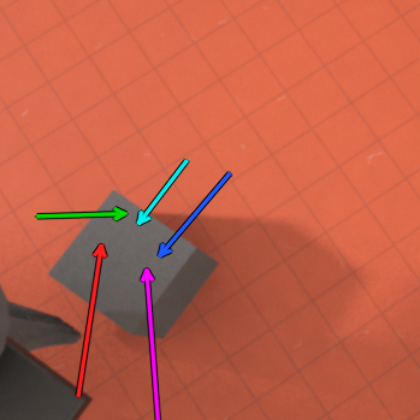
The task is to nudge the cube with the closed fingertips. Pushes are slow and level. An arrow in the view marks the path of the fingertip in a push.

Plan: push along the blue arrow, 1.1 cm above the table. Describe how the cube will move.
It slides along with almost no turn.
